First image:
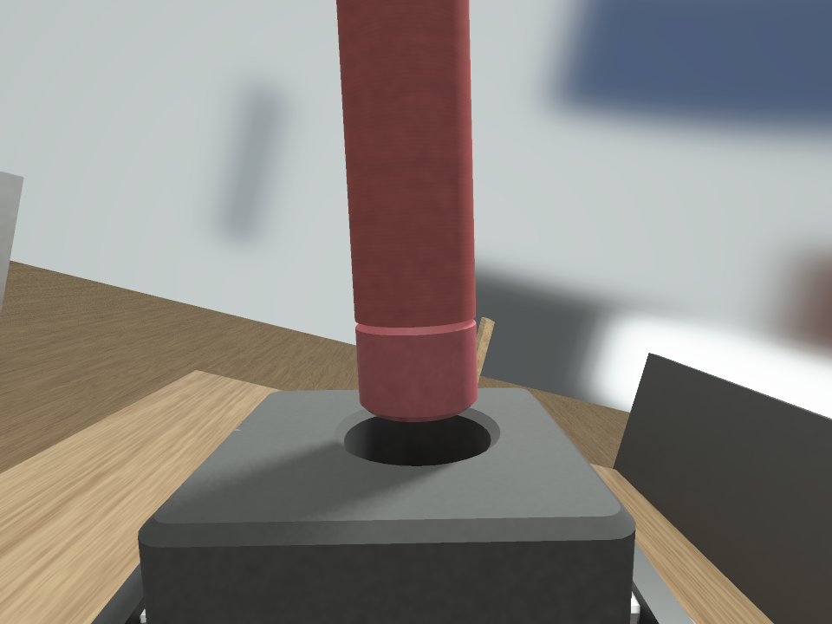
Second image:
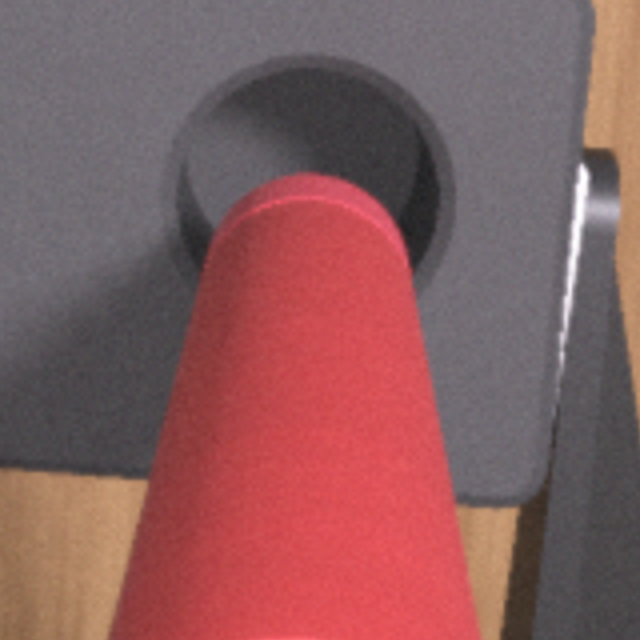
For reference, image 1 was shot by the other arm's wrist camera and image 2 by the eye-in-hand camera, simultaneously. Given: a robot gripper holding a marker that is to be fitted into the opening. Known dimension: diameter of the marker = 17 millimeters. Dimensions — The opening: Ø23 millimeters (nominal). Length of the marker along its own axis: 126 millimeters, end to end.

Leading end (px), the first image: (418, 402)
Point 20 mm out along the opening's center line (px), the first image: (415, 301)
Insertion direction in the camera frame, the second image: [-0.05, -0.09, 1.00]
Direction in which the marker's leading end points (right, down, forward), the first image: [0.04, 0.99, 0.14]
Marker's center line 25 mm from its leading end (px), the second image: (304, 345)
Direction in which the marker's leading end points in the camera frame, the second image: [-0.02, -0.08, 1.00]
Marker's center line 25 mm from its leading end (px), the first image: (411, 227)
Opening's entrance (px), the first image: (417, 427)

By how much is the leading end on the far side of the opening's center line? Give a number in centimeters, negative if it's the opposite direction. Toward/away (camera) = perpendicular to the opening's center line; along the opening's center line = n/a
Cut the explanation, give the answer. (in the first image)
-0.5
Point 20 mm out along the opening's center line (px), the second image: (314, 248)

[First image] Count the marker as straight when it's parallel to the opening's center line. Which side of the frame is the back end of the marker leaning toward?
Left

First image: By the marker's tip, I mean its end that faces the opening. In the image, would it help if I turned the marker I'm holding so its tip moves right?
No
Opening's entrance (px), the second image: (308, 201)
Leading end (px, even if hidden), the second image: (307, 272)
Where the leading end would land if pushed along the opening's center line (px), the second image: (305, 257)
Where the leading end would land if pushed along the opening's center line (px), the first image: (419, 440)

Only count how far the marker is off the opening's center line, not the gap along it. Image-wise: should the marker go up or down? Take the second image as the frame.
Up

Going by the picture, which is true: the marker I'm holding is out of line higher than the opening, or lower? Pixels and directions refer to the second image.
lower
